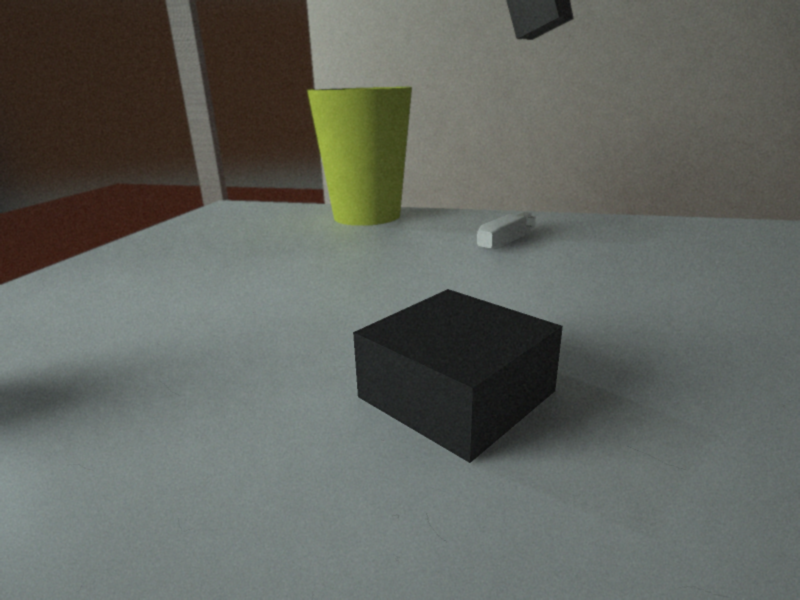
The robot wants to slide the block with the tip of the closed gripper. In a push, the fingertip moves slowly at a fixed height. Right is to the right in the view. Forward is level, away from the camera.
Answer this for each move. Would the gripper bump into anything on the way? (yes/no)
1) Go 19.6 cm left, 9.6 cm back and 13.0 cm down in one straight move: yes
